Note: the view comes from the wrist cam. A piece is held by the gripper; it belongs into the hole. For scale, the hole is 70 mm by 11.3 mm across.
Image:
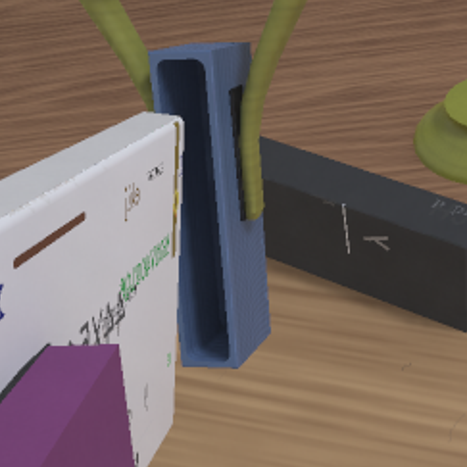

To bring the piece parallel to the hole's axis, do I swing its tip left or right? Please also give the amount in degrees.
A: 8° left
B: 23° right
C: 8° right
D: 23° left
C
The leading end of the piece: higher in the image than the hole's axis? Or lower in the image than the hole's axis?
Lower
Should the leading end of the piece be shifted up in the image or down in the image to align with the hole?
Up
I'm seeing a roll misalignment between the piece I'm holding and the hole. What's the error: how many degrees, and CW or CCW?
8° CW
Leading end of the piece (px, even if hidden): (157, 278)
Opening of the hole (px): (195, 219)
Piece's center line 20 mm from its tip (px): (132, 304)
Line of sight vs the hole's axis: 24°
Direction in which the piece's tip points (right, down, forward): [0.06, -0.41, 0.91]
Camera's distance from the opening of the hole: 25.9 cm
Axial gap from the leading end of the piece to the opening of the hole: 25 mm
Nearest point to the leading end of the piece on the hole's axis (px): (154, 244)
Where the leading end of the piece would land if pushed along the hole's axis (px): (197, 250)
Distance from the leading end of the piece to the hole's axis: 7 mm
